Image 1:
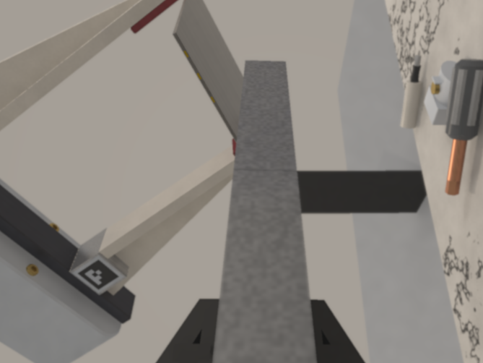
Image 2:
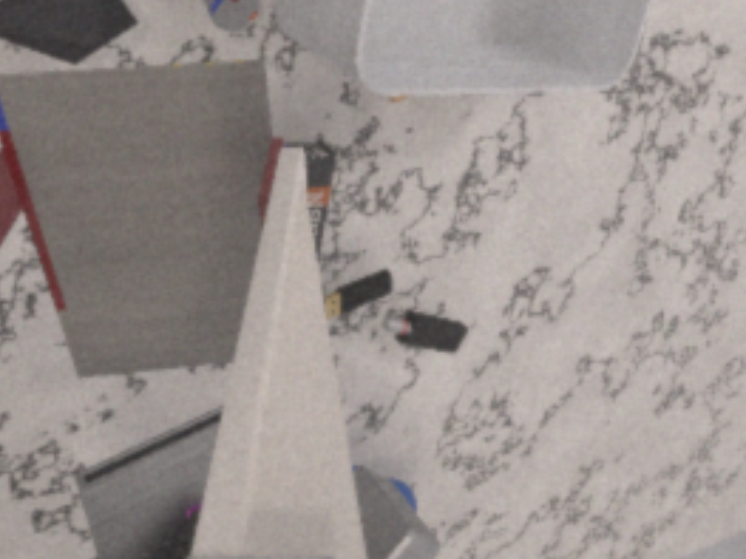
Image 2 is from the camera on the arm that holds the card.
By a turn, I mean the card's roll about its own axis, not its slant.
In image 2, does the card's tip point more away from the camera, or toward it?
away
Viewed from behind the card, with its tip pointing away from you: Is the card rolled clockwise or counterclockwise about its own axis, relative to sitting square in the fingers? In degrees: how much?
counterclockwise, 8°
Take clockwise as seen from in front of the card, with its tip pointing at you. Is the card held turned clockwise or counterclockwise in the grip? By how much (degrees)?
clockwise, 8°
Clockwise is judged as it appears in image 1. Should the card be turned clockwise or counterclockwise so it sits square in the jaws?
counterclockwise
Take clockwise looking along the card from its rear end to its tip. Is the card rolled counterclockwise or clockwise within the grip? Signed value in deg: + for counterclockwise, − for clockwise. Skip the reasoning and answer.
8
